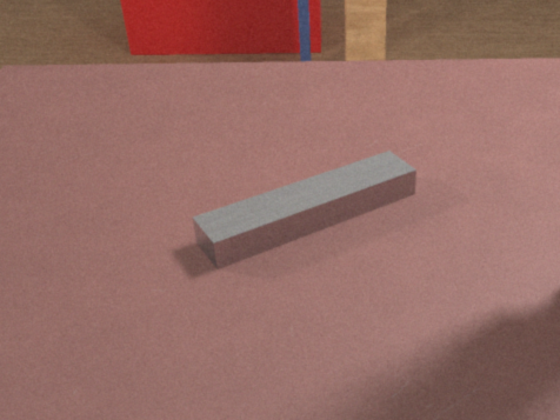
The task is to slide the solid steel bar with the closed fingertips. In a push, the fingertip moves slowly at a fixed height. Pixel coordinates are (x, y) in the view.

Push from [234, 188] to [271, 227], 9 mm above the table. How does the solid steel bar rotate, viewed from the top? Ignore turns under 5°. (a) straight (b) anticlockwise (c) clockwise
b
